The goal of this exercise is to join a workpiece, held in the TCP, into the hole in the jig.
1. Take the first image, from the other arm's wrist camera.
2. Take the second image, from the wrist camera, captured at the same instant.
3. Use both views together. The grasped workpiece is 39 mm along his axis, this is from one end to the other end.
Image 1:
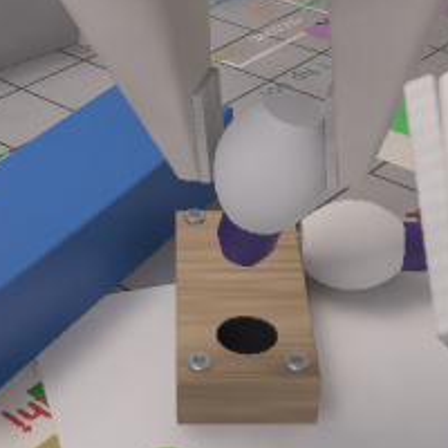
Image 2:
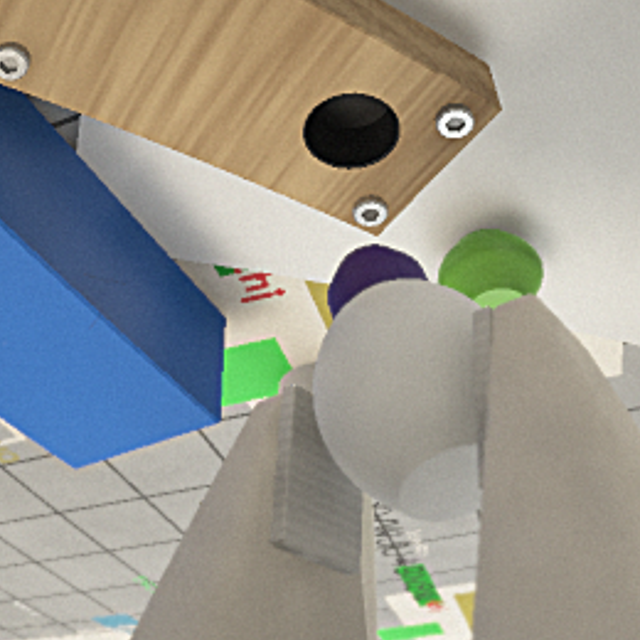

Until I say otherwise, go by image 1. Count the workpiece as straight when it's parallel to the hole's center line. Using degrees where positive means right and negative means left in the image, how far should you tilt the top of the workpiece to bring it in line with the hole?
-13.9°
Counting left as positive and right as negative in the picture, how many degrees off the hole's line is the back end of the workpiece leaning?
-13.9°
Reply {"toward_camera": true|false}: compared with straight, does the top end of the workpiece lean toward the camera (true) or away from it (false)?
{"toward_camera": true}
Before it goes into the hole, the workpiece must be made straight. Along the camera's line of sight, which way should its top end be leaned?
Away from the camera
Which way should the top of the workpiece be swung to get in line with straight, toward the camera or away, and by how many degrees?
Away from the camera, 2.5°
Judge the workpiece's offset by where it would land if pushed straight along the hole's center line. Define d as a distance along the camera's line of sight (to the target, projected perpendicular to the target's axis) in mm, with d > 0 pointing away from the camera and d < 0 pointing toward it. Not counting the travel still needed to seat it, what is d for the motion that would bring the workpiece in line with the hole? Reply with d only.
3.8
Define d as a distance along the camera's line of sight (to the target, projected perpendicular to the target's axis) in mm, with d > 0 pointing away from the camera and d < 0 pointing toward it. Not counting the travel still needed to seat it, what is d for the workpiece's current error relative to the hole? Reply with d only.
-3.8
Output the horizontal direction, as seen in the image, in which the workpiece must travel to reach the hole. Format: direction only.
right
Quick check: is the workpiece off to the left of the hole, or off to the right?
It's off to the left.
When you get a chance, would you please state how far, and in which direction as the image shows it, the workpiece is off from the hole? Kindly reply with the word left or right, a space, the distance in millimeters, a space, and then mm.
left 2.5 mm
